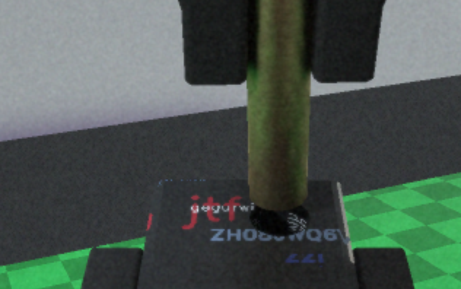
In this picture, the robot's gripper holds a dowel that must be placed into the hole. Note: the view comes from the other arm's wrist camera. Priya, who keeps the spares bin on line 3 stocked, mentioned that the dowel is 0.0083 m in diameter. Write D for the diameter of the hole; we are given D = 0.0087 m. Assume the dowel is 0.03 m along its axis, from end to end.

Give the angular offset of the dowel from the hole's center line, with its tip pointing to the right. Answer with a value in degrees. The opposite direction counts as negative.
1
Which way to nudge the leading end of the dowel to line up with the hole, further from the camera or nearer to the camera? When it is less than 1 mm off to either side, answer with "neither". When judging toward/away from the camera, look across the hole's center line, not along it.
nearer
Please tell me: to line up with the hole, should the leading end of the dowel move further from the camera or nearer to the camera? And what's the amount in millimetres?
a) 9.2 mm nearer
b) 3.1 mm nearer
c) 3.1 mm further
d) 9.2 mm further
b
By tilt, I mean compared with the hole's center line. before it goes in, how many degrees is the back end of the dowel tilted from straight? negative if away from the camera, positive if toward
-2°
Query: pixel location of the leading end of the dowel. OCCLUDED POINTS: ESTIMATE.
(278, 194)
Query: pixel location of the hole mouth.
(279, 217)
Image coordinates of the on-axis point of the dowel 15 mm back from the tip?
(278, 99)
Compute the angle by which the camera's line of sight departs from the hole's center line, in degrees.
53°
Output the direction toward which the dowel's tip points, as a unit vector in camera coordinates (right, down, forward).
[0.01, 0.79, 0.61]
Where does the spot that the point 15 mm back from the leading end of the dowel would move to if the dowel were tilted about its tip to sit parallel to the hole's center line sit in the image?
(281, 101)
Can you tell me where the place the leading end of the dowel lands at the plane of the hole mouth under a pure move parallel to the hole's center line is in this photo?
(277, 204)
